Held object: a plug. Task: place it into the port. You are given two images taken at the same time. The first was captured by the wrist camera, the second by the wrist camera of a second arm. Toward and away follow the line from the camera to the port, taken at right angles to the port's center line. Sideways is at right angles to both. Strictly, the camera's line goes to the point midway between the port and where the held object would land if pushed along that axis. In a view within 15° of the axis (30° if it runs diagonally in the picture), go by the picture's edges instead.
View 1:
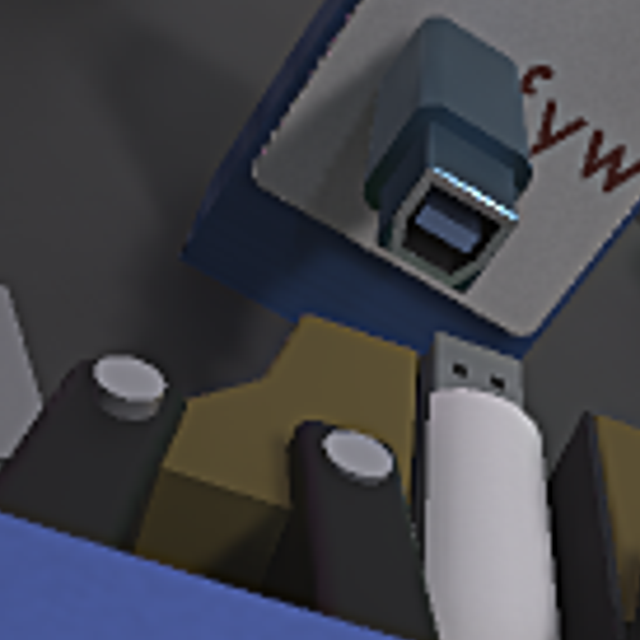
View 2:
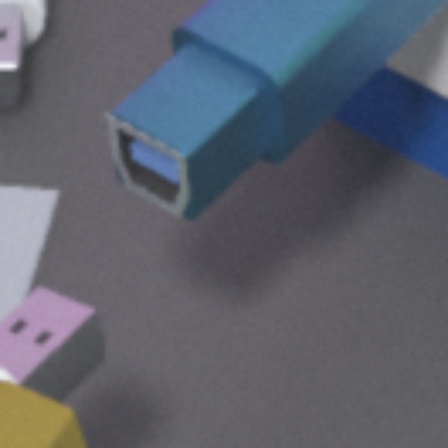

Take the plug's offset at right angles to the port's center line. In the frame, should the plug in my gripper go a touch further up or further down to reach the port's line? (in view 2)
up
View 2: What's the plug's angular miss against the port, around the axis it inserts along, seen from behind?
12 degrees counterclockwise
